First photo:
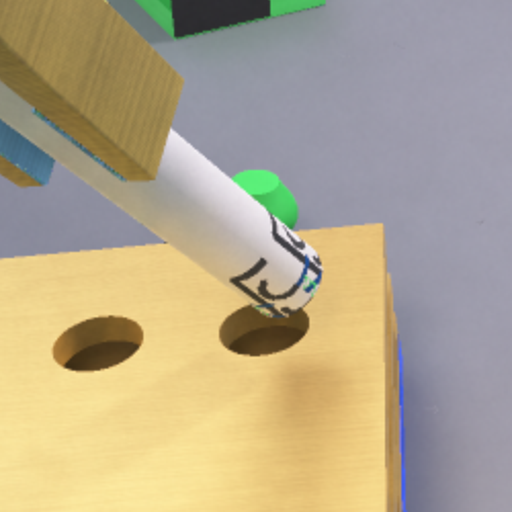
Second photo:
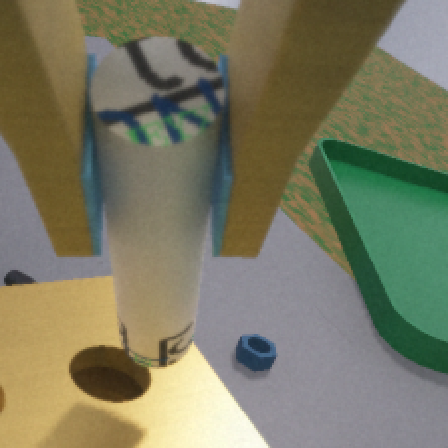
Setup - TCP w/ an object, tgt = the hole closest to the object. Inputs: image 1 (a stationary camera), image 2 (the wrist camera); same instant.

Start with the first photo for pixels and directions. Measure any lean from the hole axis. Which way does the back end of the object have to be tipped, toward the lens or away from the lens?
Away from the lens
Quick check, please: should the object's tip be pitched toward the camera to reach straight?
Yes
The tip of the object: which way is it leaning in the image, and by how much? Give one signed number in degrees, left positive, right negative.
-26.7°
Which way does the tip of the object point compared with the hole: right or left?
Right
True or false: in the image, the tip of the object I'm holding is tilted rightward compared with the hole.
True
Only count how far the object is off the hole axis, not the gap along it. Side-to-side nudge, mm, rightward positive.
-6.7 mm
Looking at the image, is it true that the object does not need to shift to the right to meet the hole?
Yes
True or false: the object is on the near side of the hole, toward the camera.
True
